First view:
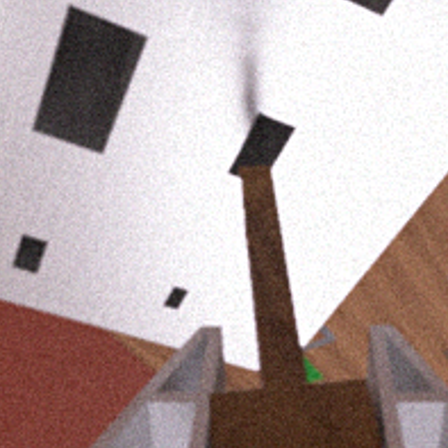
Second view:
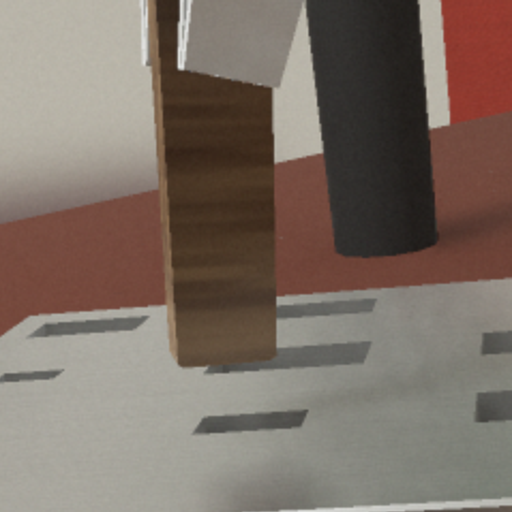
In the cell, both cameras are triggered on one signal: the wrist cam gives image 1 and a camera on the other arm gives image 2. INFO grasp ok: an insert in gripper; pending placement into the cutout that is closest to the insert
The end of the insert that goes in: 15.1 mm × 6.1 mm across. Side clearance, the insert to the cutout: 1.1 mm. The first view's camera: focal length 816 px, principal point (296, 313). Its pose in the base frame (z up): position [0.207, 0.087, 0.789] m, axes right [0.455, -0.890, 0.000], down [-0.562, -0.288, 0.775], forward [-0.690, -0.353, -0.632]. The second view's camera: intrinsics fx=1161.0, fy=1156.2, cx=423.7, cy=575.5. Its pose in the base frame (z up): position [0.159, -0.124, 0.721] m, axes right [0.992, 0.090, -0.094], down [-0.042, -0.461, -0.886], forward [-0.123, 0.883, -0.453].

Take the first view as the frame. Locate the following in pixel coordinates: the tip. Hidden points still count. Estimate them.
(256, 196)
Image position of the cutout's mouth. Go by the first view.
(260, 151)
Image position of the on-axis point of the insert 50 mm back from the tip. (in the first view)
(284, 398)
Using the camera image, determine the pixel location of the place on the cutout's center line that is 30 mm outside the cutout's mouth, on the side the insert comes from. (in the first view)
(256, 263)
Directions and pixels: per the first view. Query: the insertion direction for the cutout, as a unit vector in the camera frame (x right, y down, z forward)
[0.00, -0.78, 0.63]
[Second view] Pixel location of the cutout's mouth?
(250, 422)
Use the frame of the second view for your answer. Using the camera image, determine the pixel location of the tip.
(223, 359)
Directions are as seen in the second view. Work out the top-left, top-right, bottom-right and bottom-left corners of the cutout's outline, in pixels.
(203, 416), (309, 409), (300, 427), (191, 434)
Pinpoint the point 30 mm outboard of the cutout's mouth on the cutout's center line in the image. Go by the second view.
(217, 226)
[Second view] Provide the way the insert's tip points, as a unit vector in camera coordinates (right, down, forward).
[-0.05, 0.86, 0.51]
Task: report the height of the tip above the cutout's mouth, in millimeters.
10 mm
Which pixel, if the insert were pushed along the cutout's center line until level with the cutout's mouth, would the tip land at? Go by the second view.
(234, 424)
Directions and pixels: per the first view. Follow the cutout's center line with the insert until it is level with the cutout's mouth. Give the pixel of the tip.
(258, 160)
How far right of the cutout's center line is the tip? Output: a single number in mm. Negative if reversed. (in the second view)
-3
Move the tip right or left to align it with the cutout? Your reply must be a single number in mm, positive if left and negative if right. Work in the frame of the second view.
-3
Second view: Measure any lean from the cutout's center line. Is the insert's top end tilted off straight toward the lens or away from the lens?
Toward the lens, 5 degrees.
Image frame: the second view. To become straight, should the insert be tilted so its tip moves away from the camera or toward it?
It should be tilted so its tip moves toward the camera.
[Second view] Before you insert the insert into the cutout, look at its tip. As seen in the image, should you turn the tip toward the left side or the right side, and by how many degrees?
The right side, 7 degrees
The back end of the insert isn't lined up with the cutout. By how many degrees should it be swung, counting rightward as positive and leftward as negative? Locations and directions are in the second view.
-7°
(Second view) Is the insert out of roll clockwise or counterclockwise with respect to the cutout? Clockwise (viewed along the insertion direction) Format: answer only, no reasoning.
Counterclockwise
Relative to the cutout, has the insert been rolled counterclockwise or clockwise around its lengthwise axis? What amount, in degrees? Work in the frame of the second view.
Counterclockwise, 26°
